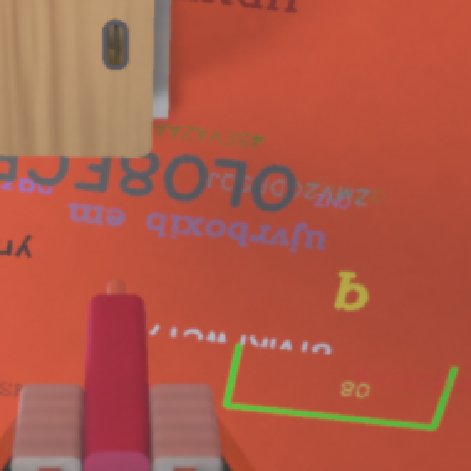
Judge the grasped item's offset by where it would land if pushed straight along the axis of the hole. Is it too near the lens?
No
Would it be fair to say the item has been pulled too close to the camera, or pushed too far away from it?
pushed
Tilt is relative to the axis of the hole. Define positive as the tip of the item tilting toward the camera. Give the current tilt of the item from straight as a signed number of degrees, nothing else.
-7
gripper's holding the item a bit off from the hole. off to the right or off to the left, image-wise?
to the right
